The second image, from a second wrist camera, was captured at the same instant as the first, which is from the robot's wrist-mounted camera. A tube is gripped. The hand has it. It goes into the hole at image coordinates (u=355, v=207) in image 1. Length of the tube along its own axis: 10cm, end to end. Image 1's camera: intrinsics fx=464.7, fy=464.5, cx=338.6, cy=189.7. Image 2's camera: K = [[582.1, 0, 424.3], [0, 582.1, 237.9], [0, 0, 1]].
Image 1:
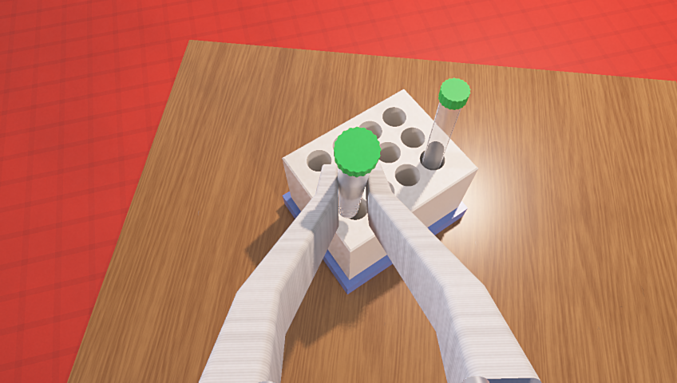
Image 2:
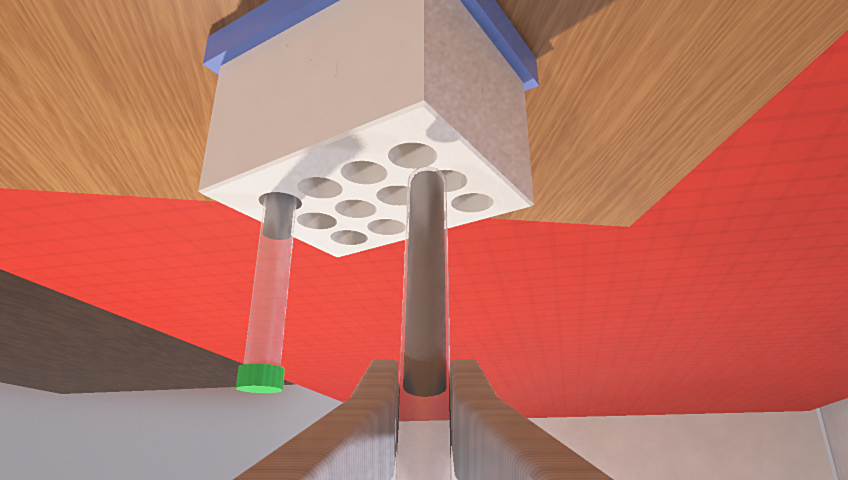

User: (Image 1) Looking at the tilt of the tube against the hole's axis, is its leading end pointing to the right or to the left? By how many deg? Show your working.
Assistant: Leading end at [347, 208]
50 mm back along its center line: [351, 187]
If it were straight, that would be at [348, 151]
The difference has a component of 3.8 px to the right
At about 2.76 px/mm, that's 3.8 / 2.76 = 1.4 mm
Its tail end leans asin(1.4 / 50) = 2° that way, so its leading end points to the left
So: 2° left

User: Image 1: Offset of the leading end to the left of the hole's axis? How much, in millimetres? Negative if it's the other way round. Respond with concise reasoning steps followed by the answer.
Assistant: Leading end at [347, 208], hole at [355, 207]
Gap along the axis ≈ 9.2 mm
Pushed straight in, it lands at [347, 216]
Its miss has a component of 7.2 px to the left
Scale that way ≈ 2.07 px/mm
Offset = 7.2 / 2.07 = 3.5 mm
So: +3.5

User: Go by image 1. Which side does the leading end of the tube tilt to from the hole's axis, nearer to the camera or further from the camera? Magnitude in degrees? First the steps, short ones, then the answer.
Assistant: If it were straight, the tube would be seen about 25° from end-on
It's seen about 9° from end-on
Its tail end leans 25 - 9 = 16° nearer to the camera, so its leading end points further from the camera
So: 16° further

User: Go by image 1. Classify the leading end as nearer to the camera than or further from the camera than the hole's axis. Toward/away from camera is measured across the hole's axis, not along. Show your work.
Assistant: Image 1: leading end at [347, 208], hole at [355, 207]
Image 2: leading end at [427, 178], hole at [412, 156]
Let g be the gap along the axis, d the offset away from image 1's camera, and s the offset to the right in image 1
s ≈ -3.5 mm
In image 1 it looks -0.4 mm out along the axis: 0.42 g + 0.91 d + 0.02 s = -0.4
In image 2 it looks 5.5 mm out along the axis: 0.85 g + 0.52 d - 0.02 s = 5.5
Solving: g = 9.2 mm, d = -4.6 mm
So: Nearer
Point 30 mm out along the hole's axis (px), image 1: [356, 178]
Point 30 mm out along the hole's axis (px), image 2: [411, 263]
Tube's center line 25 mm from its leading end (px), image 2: [426, 259]
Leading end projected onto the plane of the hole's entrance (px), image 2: [427, 146]
